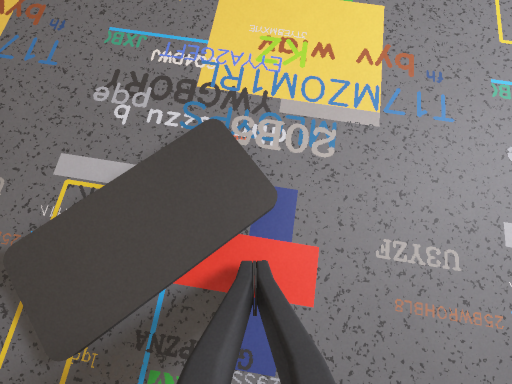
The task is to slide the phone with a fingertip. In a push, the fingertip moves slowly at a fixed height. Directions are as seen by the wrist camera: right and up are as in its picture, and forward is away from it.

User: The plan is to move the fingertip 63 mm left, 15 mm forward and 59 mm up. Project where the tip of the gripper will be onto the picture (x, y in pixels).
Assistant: (157, 175)

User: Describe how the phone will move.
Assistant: It slides, and turns counterclockwise by about 40° (seen from above).

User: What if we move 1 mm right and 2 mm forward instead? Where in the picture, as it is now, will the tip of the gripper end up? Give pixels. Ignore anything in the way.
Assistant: (256, 272)

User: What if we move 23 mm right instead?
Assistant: (293, 273)
